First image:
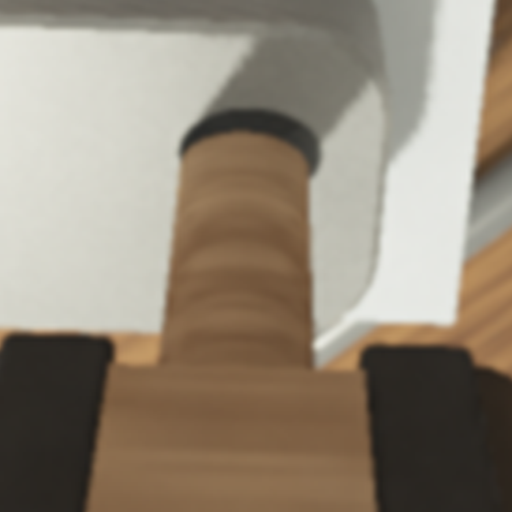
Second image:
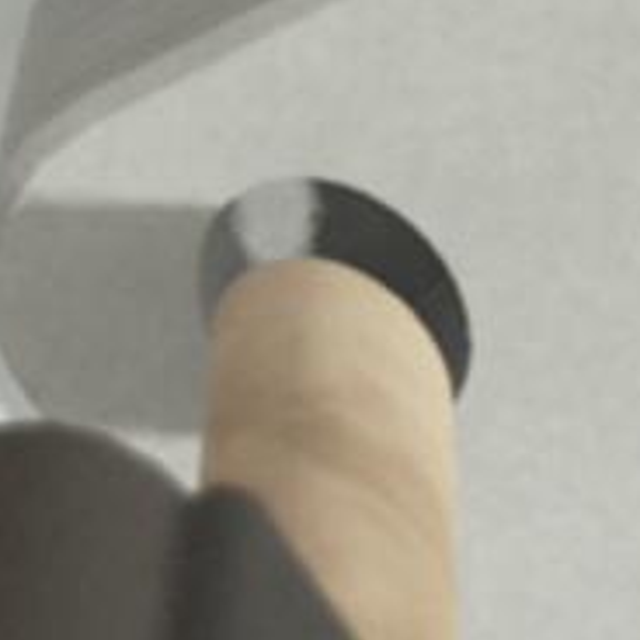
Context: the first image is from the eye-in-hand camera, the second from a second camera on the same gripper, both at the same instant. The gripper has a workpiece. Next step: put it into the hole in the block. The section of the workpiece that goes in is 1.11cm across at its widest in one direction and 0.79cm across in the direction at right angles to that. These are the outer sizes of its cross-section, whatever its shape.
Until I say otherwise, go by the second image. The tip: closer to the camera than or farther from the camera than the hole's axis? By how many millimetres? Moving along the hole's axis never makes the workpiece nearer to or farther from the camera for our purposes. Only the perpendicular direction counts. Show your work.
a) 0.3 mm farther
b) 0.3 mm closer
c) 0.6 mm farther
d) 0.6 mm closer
The second image: tip at (332, 367), hole at (335, 314)
The first image: tip at (244, 168), hole at (250, 154)
Let g be the gap along the axis, d the offset away from the second image's camera, and s the offset to the right in the second image
s ≈ 0.0 mm
In the second image it looks 2.0 mm out along the axis: 0.53 g + 0.85 d = 2.0
In the first image it looks 1.2 mm out along the axis: 0.54 g - 0.45 d + 0.71 s = 1.2
Solving: g = 2.8 mm, d = 0.6 mm
So: c
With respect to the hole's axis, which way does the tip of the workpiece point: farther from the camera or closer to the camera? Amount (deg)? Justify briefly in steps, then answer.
If it were straight, the workpiece would be seen about 33° from end-on
It's seen about 33° from end-on
Its rear end leans 33 - 33 = 0°
So: 0 degrees
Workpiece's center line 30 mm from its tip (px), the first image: (235, 417)
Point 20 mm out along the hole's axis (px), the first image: (246, 299)
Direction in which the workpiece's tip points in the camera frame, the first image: [0.00, -0.45, 0.89]
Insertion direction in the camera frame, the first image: [0.00, -0.45, 0.89]
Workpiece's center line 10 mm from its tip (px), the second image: (327, 527)
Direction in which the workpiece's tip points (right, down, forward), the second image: [0.00, -0.45, 0.89]
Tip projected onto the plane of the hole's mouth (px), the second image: (334, 327)
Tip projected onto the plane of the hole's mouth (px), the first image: (244, 150)
